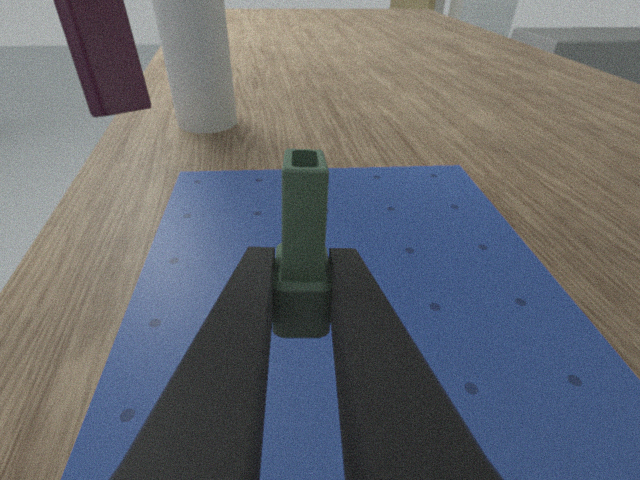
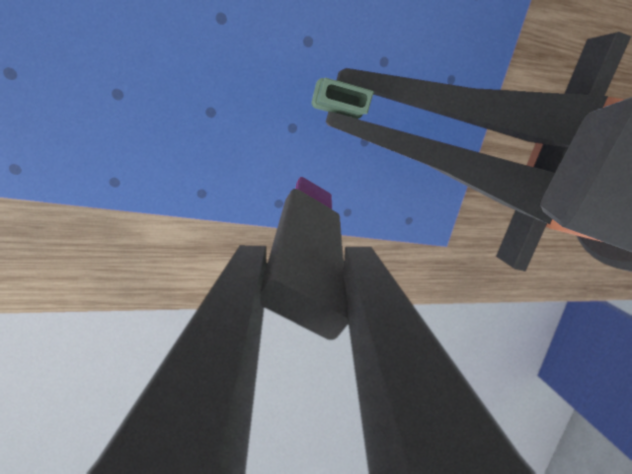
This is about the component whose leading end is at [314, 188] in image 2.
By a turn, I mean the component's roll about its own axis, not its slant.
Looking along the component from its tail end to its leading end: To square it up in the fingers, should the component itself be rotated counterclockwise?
Yes

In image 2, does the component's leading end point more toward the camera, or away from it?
Away

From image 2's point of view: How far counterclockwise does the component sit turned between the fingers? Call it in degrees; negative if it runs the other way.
-30

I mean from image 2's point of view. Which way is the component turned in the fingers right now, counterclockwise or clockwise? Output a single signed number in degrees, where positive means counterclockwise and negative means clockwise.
-30
